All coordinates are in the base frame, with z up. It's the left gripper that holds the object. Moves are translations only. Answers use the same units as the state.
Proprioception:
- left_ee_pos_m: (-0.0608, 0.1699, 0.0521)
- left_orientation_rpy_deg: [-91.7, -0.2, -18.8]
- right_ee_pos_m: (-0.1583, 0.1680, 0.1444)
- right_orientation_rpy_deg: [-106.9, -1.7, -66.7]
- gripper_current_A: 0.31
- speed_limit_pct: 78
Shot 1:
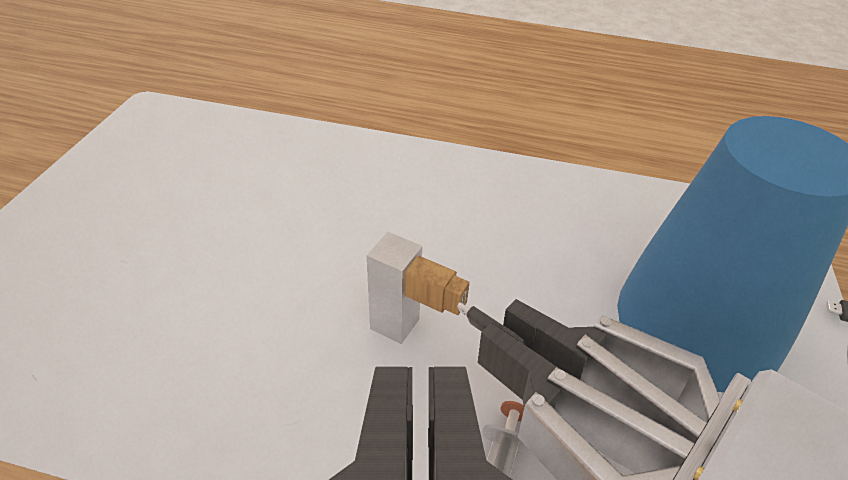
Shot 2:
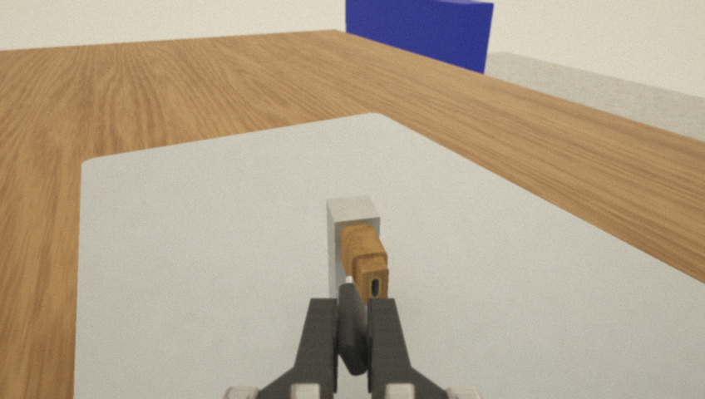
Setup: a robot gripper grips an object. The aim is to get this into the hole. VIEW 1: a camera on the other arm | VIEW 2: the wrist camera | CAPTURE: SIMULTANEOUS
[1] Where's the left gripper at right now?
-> (-0.0608, 0.1699, 0.0521)

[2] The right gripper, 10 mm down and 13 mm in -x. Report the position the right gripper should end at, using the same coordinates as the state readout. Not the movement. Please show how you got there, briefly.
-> Now at (-0.1583, 0.1680, 0.1444)
Move by (-0.0130, 0.0000, -0.0100)
x: -0.1583 - 0.0130 = -0.1713
y: 0.1680 + 0.0000 = 0.1680
z: 0.1444 - 0.0100 = 0.1344
Final answer: (-0.1713, 0.1680, 0.1344)
